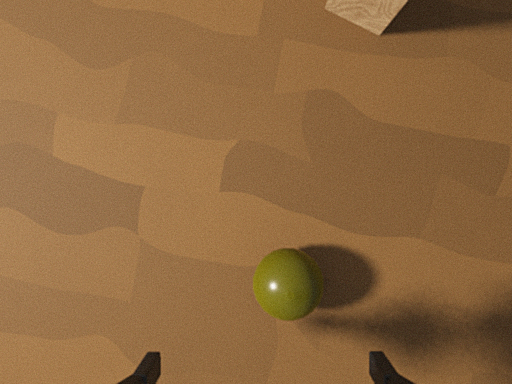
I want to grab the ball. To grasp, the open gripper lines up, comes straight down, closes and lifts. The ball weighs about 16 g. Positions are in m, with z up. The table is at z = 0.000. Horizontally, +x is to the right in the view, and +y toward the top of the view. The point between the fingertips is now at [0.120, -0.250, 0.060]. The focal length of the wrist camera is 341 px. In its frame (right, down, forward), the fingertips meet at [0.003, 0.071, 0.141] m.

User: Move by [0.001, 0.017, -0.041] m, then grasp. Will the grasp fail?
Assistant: No

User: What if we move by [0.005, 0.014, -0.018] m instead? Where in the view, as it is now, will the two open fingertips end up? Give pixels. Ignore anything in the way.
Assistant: [182, 313] and [367, 312]
